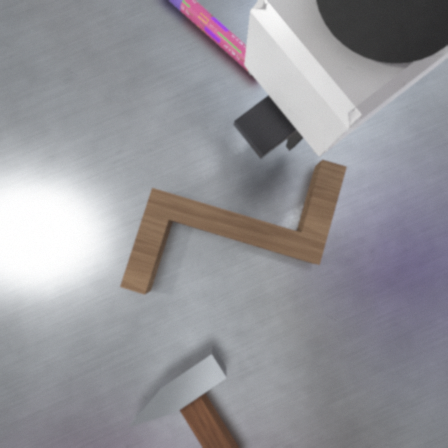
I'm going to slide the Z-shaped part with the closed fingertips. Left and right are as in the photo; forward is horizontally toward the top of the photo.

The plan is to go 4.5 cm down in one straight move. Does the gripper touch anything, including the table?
Yes
